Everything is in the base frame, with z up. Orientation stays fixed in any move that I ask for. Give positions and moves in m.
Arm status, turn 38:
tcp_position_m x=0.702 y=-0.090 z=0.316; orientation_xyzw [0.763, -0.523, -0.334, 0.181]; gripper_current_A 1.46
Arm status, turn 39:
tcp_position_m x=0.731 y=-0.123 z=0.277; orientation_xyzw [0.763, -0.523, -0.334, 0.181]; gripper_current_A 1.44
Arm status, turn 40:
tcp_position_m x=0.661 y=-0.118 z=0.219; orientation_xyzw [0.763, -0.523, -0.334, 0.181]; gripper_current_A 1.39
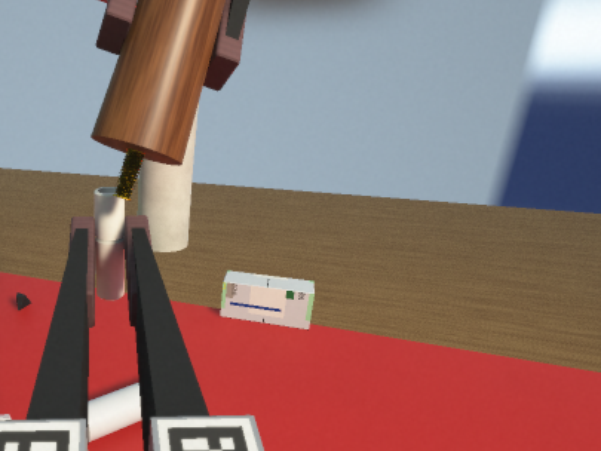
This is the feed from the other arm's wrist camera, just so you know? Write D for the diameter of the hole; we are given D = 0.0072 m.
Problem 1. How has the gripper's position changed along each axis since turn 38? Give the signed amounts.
x=-0.041 y=-0.028 z=-0.097

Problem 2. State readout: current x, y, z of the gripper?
x=0.661 y=-0.118 z=0.219

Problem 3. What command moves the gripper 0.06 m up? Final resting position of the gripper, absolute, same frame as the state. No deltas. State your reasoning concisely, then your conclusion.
Now at x=0.661 y=-0.118 z=0.219
Move by x=0.000 y=0.000 z=0.060
x: 0.661 + 0.000 = 0.661
y: -0.118 + 0.000 = -0.118
z: 0.219 + 0.060 = 0.279
Answer: x=0.661 y=-0.118 z=0.279
